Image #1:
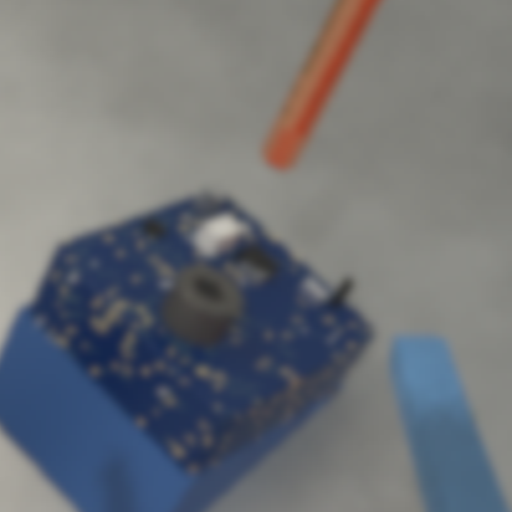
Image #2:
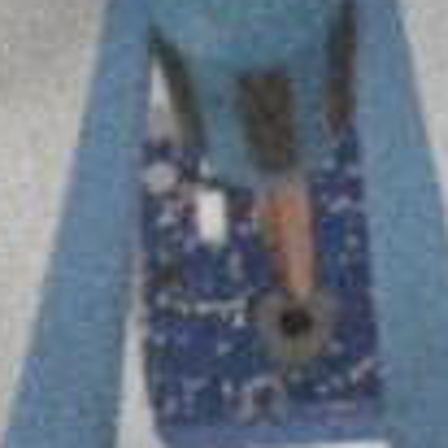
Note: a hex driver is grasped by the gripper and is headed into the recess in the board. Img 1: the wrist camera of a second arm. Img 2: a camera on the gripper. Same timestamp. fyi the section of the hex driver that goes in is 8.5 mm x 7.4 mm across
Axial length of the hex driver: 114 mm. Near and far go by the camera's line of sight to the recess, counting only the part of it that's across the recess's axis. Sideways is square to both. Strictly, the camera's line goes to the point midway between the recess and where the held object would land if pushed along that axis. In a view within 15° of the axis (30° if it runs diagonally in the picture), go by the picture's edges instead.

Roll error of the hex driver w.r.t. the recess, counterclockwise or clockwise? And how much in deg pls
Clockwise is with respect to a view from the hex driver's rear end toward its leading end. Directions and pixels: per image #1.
Can't tell exactly from this view: somewhere between 22° clockwise and 7° counterclockwise. I'd look again from closer, or from another side.
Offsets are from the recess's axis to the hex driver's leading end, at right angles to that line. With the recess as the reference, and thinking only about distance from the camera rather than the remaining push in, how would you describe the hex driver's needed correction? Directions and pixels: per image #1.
Further from the camera
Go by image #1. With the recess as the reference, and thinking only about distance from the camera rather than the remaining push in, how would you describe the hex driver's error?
Closer to the camera than the target
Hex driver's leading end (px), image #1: [276, 161]
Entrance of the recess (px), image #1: [211, 288]
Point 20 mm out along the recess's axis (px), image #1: [247, 226]
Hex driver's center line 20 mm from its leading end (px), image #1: [315, 84]
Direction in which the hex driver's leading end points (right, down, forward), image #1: [-0.35, 0.71, 0.61]
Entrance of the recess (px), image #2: [294, 320]
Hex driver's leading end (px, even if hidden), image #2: [295, 282]
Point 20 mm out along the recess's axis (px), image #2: [294, 294]
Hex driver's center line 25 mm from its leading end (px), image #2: [288, 239]
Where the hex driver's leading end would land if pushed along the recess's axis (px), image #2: [295, 336]
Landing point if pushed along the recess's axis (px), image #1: [201, 292]
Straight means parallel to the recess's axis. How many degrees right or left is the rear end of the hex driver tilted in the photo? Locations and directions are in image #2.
3° left.
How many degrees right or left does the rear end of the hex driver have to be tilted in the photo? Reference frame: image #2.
3° right.
